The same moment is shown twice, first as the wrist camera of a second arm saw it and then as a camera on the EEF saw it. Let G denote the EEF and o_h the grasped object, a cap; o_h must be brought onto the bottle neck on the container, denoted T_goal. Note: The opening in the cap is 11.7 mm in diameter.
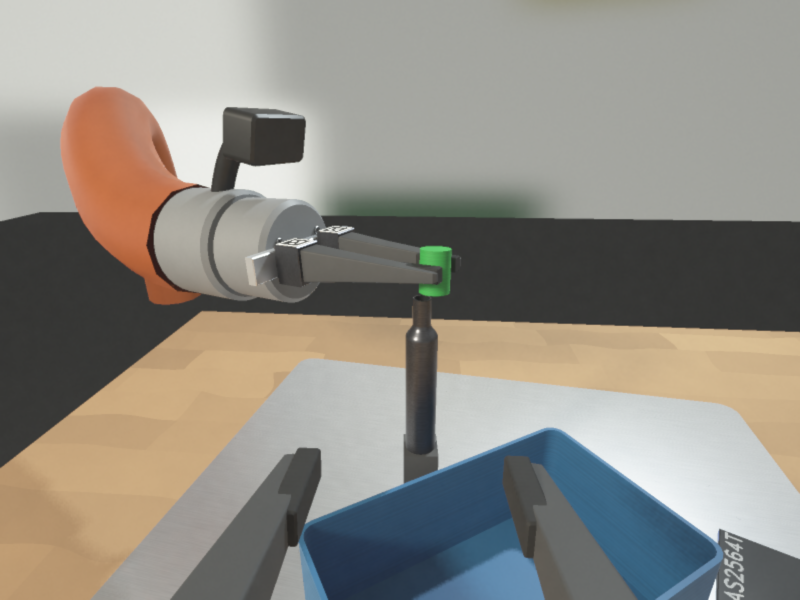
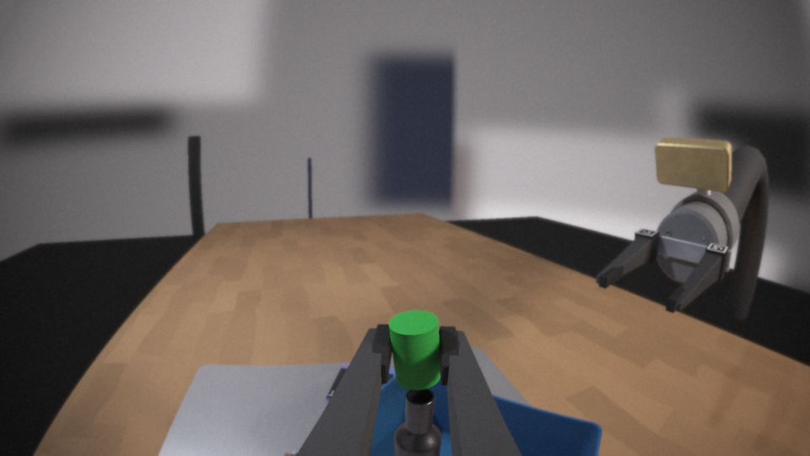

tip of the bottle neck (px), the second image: (420, 395)
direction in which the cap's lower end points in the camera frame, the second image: [0.08, 0.97, 0.22]
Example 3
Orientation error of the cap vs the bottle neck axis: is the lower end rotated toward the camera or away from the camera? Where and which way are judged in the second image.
away
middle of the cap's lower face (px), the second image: (418, 376)
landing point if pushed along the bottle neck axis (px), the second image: (417, 384)
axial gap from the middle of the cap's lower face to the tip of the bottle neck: 3.9 mm
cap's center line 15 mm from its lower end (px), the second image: (415, 342)
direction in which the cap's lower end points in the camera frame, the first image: [-0.01, 0.96, 0.27]
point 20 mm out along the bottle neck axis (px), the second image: (422, 349)
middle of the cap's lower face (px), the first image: (434, 292)
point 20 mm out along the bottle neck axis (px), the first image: (422, 261)
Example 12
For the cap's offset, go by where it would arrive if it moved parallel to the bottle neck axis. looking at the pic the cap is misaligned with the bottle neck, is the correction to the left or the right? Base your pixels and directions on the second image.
to the right
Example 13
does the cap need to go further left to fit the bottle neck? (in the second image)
no
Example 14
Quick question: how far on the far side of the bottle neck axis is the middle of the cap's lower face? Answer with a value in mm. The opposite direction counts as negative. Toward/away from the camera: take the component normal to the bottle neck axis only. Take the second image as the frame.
+6.5
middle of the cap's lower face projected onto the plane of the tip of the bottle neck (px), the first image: (434, 299)
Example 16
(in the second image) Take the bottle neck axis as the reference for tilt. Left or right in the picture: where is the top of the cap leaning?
Left
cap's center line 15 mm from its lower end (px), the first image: (435, 264)
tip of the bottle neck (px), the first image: (422, 297)
